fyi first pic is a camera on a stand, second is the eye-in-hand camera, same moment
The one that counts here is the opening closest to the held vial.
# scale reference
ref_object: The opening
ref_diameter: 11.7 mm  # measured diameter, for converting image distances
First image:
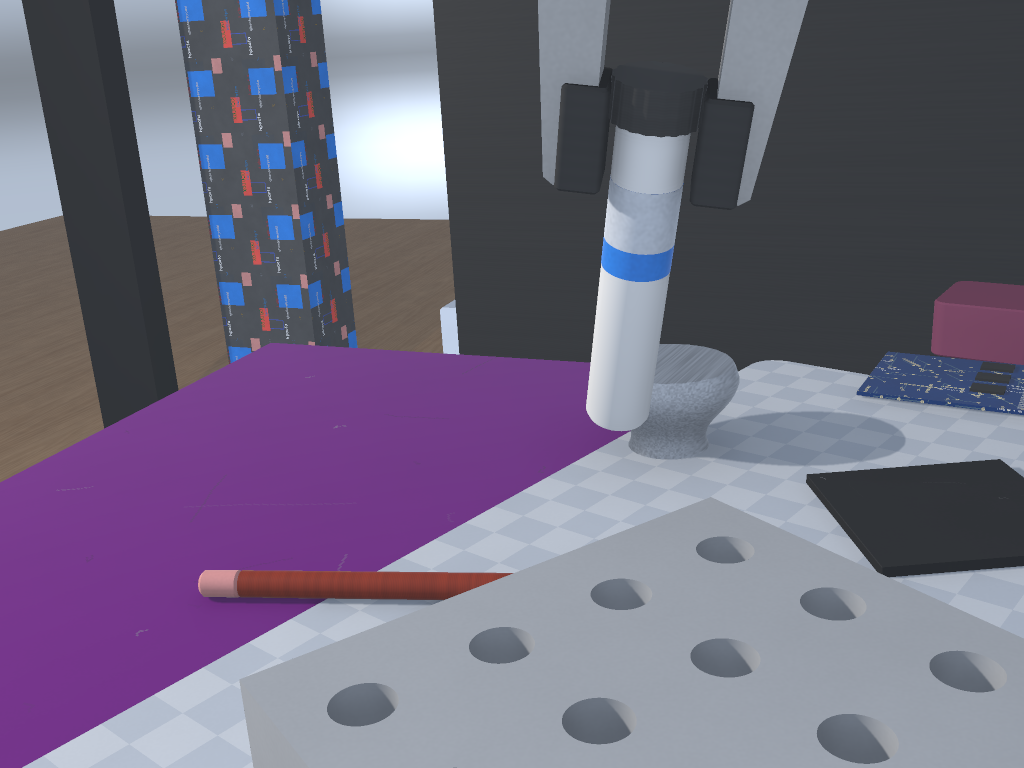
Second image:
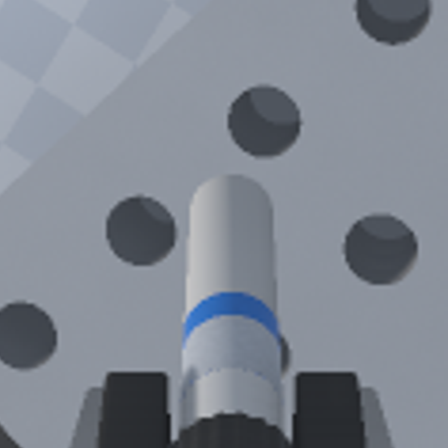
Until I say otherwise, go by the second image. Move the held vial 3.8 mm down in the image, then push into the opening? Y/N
No. That move goes the wrong way. Tilt the held vial's rear end 8° left and 15° up in the image, pivoting on its tip. Shift the held vial 3.8 mm up in the image. Then slide it straight in.
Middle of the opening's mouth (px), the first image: (621, 593)
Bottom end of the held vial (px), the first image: (616, 414)
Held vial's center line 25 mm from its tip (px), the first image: (632, 289)
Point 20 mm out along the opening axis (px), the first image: (618, 498)
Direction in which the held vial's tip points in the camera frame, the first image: [-0.05, 0.82, 0.57]
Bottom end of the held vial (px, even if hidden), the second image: (231, 206)
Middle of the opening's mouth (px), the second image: (264, 121)
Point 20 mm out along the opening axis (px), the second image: (247, 149)
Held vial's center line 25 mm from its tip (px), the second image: (231, 310)
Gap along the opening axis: 38.0 mm
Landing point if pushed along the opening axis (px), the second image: (266, 145)
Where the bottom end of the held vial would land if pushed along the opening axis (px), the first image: (621, 604)
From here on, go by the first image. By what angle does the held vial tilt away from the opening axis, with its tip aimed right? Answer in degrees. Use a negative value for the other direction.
-7
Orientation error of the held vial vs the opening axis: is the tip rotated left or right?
Left
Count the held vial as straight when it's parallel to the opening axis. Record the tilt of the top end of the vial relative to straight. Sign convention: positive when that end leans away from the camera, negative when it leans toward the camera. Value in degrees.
-15°
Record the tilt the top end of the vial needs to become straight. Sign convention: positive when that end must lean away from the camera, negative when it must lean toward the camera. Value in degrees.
15°
